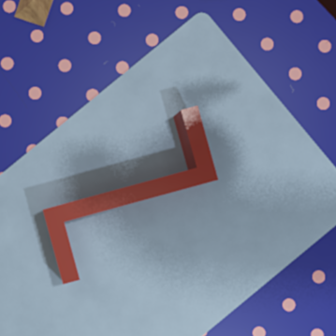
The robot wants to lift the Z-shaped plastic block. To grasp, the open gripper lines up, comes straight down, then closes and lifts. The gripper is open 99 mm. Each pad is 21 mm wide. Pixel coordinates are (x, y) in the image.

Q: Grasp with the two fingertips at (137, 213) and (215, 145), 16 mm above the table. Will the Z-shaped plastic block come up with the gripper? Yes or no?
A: No
